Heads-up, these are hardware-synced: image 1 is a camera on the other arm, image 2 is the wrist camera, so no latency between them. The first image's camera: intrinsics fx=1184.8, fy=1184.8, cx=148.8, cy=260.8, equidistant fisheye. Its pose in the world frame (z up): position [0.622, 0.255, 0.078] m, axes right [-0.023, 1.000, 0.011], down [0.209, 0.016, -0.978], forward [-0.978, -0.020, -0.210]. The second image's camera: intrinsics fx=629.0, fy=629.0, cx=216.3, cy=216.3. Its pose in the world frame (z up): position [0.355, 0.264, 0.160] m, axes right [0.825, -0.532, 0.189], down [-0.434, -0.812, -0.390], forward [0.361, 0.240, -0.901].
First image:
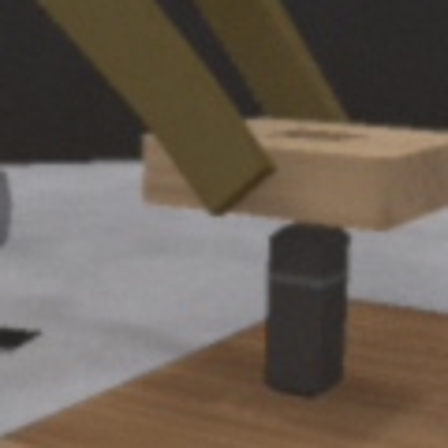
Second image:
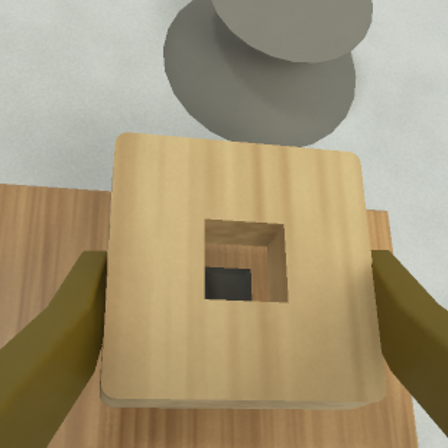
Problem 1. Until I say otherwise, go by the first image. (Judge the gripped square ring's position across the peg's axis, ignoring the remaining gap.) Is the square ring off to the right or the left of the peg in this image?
The right
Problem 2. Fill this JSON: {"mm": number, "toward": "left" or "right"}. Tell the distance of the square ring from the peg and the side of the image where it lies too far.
{"mm": 0.8, "toward": "right"}
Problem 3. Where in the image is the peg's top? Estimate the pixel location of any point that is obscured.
(310, 225)
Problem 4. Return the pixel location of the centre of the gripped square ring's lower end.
(315, 198)
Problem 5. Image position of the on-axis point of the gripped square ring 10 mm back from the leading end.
(317, 147)
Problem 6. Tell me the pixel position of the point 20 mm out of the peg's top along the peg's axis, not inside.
(313, 122)
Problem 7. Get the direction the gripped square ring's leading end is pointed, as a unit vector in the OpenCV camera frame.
[-0.01, 0.98, 0.21]
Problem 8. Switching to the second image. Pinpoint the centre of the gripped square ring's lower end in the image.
(231, 280)
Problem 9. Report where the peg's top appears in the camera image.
(226, 292)
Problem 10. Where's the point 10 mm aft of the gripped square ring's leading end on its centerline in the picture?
(242, 264)
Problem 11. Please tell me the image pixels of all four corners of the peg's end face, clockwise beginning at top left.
(207, 272), (244, 274), (245, 311), (207, 310)
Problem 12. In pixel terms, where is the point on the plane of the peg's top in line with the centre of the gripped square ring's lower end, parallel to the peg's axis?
(226, 288)
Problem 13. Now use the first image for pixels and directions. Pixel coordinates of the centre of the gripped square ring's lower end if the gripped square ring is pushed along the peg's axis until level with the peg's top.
(314, 225)
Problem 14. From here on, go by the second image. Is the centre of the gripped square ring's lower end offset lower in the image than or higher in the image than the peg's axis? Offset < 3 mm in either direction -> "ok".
ok
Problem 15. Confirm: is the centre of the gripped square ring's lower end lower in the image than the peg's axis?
No
